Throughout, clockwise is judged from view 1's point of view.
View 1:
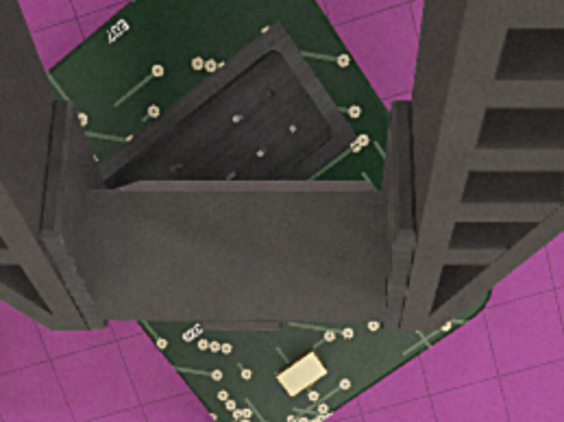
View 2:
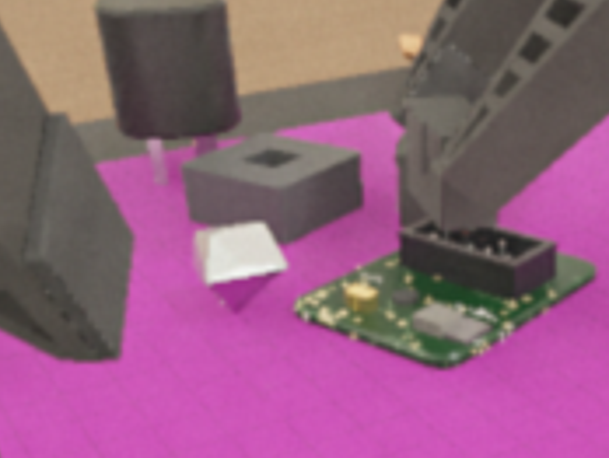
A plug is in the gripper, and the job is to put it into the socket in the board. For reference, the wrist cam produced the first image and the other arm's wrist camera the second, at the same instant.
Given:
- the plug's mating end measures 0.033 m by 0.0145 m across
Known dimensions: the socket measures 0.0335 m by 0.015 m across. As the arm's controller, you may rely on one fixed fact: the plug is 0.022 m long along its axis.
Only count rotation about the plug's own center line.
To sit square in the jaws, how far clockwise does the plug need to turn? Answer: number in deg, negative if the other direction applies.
0
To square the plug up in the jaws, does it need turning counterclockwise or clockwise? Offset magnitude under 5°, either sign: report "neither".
neither
